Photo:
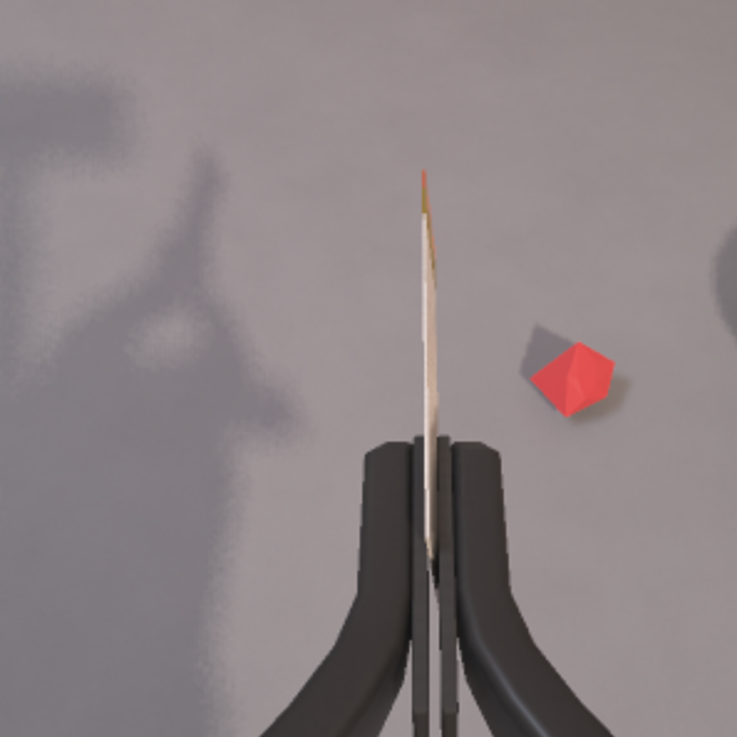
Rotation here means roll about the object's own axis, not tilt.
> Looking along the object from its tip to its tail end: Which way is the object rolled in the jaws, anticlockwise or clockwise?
Clockwise

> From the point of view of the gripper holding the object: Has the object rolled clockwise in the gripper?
No
